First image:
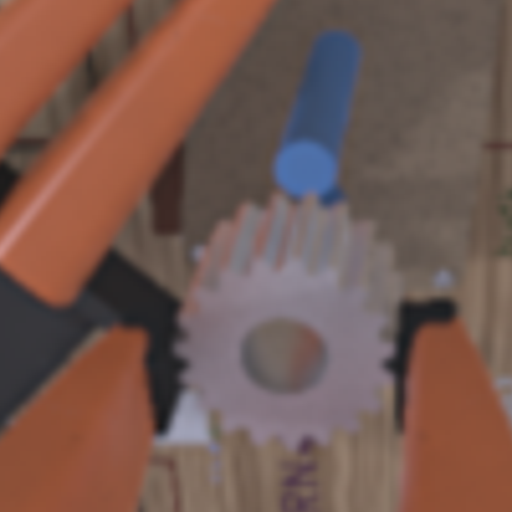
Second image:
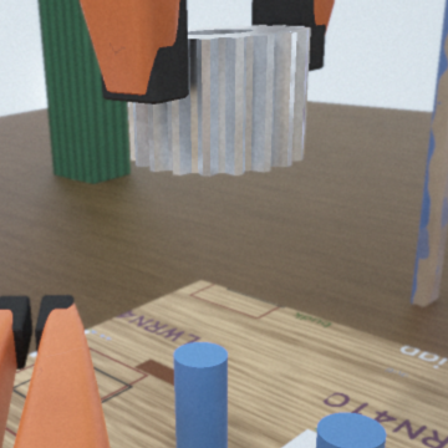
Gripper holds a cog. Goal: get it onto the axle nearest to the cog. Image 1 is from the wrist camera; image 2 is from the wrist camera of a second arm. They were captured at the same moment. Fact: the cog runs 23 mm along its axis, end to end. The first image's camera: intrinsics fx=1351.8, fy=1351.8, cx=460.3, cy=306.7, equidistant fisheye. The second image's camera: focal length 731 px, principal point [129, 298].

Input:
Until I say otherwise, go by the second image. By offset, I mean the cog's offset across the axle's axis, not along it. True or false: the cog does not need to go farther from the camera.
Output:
True
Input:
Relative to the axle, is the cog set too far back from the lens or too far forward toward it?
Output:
Too far back from the lens, 1.4 mm.
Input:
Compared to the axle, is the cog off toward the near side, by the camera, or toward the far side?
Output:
Toward the far side, 1.4 mm.
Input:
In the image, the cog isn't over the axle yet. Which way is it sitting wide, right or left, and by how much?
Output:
Right, 3.5 mm
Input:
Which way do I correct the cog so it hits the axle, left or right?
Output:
left
